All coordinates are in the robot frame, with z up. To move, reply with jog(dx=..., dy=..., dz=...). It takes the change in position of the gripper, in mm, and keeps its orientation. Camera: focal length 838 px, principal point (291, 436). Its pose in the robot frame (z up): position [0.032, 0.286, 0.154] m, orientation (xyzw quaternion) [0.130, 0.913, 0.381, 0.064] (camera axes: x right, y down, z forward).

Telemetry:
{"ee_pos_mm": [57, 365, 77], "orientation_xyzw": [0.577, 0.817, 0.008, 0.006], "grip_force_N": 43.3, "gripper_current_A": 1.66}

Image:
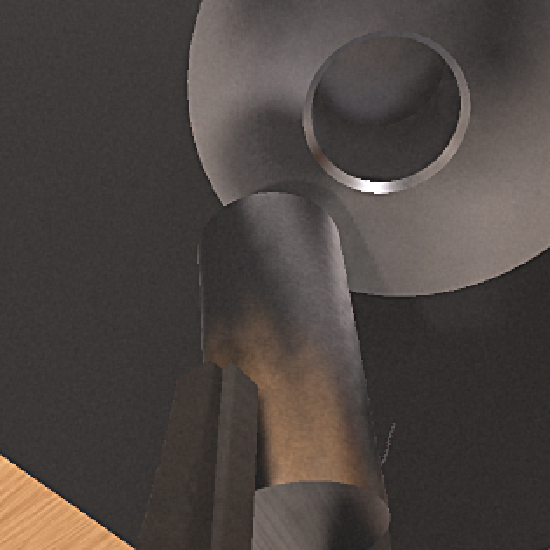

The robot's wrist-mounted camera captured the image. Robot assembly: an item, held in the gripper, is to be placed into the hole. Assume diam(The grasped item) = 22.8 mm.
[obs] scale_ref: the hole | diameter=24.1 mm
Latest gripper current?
1.66 A

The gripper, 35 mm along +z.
jog(dx=0, dy=0, dz=35)
